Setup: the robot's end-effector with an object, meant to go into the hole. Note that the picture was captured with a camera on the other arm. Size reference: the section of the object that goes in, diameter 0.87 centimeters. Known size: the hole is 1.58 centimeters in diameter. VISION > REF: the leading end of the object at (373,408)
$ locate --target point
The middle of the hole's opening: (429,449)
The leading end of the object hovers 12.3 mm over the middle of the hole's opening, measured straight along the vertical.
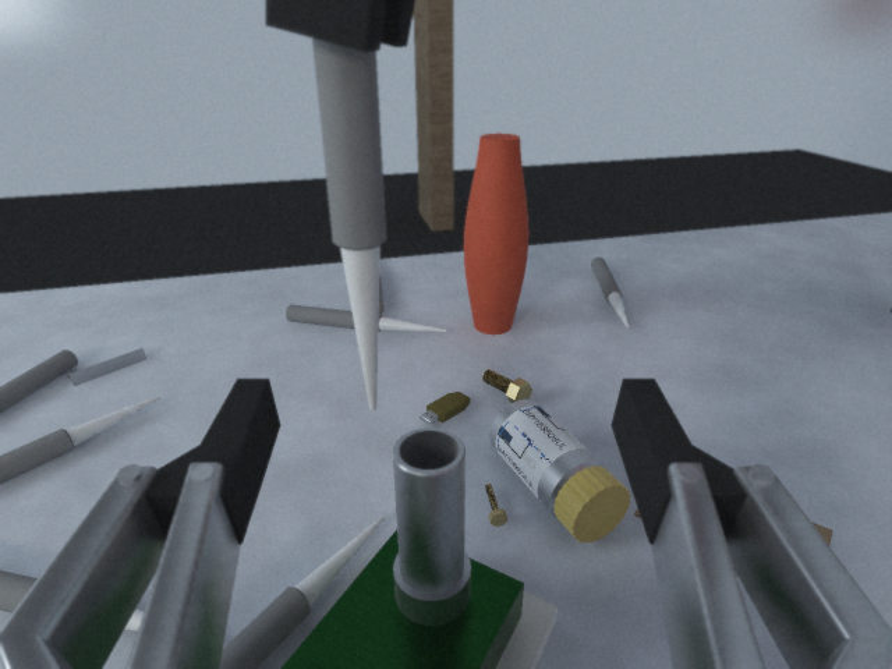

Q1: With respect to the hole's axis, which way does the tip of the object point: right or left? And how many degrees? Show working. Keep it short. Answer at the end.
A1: Tip at (373,408)
50 mm back along its center line: (358,217)
If it were straight, that would be at (357,217)
The difference has a component of 0.6 px right
At about 4.72 px/mm, that's 0.6 / 4.72 = 0.1 mm
Its rear end leans asin(0.1 / 50) = 0° that way
Final answer: 0°
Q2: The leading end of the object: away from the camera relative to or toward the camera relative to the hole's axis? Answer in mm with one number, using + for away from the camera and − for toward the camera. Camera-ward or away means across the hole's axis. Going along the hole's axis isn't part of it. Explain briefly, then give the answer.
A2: Tip at (373,408), hole at (429,449)
Gap along the axis ≈ 12.3 mm
Pushed straight in, it lands at (376,445)
Its miss has a component of 7.4 px away from the camera
Scale that way ≈ 2.45 px/mm
Offset = 7.4 / 2.45 = 3.0 mm
Final answer: 3.0
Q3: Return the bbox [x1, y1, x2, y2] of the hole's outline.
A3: [399, 430, 458, 469]
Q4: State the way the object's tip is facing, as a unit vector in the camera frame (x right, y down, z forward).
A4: [0.00, 0.88, 0.48]
